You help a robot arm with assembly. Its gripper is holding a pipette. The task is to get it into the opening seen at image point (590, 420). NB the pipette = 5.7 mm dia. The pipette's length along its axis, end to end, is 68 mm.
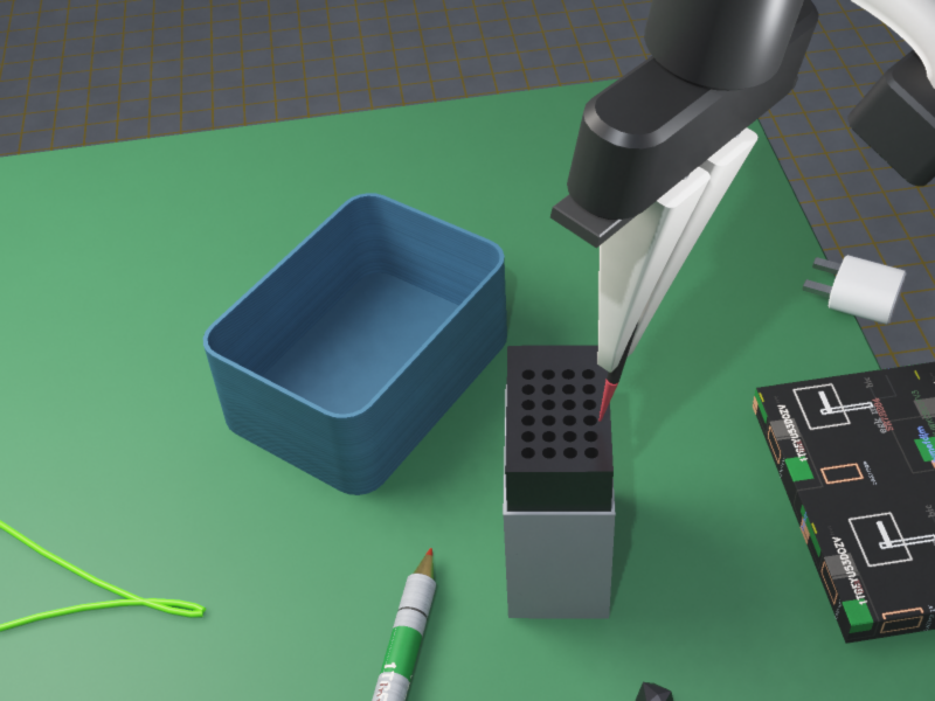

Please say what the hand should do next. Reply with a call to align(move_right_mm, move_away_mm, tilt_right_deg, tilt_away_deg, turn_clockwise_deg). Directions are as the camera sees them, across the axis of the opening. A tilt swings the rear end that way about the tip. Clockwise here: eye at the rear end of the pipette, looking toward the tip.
align(-4.5, 3.3, -10, 1, 0)
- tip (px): (600, 420)
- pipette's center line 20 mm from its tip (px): (608, 392)
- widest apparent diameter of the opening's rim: 14 px
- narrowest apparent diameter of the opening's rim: 11 px
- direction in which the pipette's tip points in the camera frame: [-0.12, 0.65, 0.75]
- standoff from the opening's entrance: 4.4 mm
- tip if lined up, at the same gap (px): (590, 414)
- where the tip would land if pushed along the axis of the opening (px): (599, 426)
